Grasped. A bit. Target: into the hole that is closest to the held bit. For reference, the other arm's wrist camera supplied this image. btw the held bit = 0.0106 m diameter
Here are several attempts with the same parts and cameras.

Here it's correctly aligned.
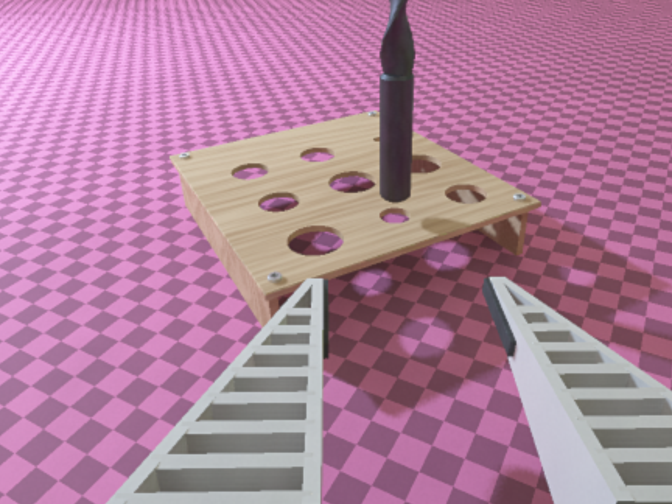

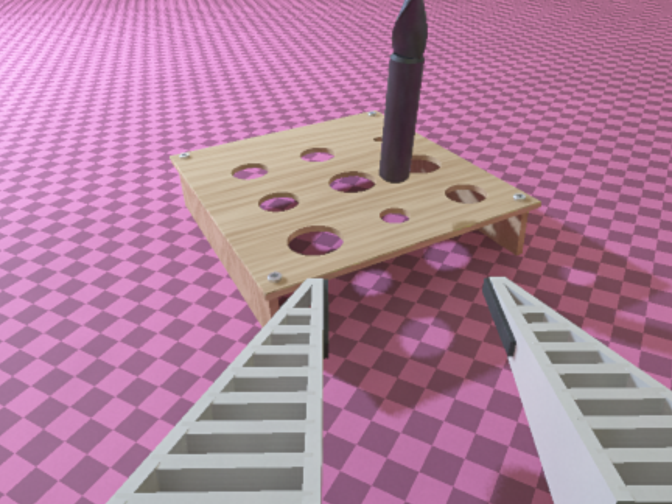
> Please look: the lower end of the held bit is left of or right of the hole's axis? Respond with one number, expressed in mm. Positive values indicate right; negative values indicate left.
-1
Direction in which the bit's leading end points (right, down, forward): [-0.04, 0.81, 0.58]
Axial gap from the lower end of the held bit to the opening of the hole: 13 mm

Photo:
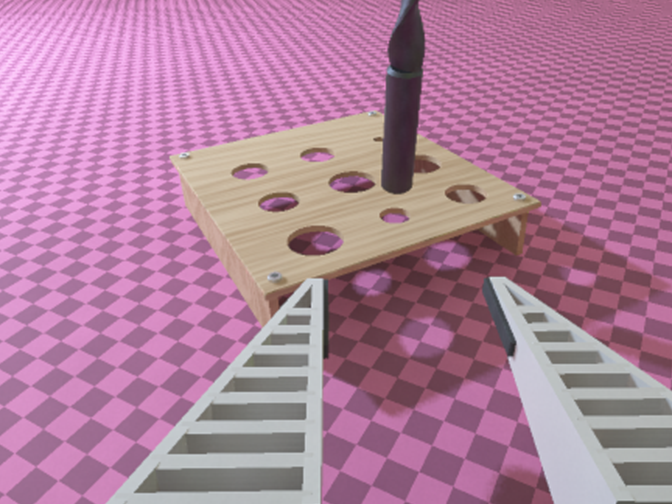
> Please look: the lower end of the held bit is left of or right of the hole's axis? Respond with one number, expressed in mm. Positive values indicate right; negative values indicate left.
0
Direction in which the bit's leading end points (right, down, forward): [0.01, 0.76, 0.65]
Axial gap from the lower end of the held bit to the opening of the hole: 12 mm
